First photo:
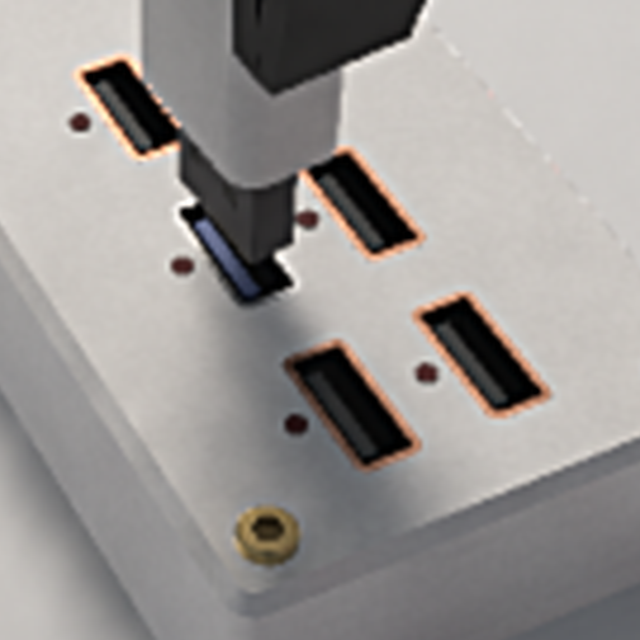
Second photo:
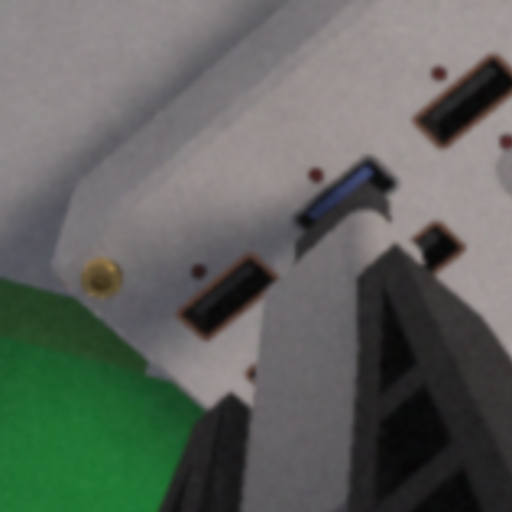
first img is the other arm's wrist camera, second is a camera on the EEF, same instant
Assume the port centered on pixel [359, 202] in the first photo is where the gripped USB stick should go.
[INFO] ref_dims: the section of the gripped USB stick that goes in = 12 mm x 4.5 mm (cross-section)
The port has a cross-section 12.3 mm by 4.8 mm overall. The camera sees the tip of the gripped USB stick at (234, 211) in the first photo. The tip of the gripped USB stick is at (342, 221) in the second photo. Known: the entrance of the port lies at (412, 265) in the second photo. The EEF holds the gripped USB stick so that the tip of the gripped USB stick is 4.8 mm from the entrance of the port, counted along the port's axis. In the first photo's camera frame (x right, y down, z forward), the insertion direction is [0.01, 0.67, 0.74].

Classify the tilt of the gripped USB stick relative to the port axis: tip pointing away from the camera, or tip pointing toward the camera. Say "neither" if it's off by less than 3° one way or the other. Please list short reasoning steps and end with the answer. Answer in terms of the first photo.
If it were straight, the gripped USB stick would be seen about 44° from end-on
It's seen about 43° from end-on
Its tail end leans 44 - 43 = 1° toward the camera, so its tip points away from the camera
So: neither

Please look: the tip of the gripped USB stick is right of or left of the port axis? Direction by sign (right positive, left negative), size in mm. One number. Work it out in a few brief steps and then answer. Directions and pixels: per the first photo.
Tip at (234, 211), port at (359, 202)
Gap along the axis ≈ 4.8 mm
Pushed straight in, it lands at (232, 250)
Its miss has a component of 122.9 px left
Scale that way ≈ 11.57 px/mm
Offset = 122.9 / 11.57 = 10.6 mm
So: -10.6

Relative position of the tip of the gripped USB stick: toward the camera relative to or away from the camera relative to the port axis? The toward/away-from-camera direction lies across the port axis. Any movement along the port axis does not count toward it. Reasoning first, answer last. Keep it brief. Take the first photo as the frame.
The first photo: tip at (234, 211), port at (359, 202)
The second photo: tip at (342, 221), port at (412, 265)
Let g be the gap along the axis, d the offset away from the first photo's camera, and s the offset to the right in the first photo
s ≈ -10.6 mm
In the first photo it looks -1.8 mm out along the axis: 0.7 g + 0.71 d + 0.02 s = -1.8
In the second photo it looks -7.6 mm across the axis (right is positive): 1.0 d + 0.06 s = -7.6
Solving: g = 4.8 mm, d = -7.0 mm
So: Toward
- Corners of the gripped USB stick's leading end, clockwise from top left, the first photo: (175, 177), (220, 158), (295, 246), (249, 266)
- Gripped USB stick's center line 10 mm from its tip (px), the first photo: (237, 128)
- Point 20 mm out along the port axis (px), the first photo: (377, 32)
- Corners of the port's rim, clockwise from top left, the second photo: (362, 282), (436, 223), (462, 248), (388, 306)
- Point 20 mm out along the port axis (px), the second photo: (424, 365)
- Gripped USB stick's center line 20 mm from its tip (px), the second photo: (341, 319)
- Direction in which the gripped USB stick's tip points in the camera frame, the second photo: [0.01, -0.30, 0.95]
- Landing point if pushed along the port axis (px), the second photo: (342, 200)

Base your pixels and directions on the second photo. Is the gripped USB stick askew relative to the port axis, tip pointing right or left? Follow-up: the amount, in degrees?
1° right
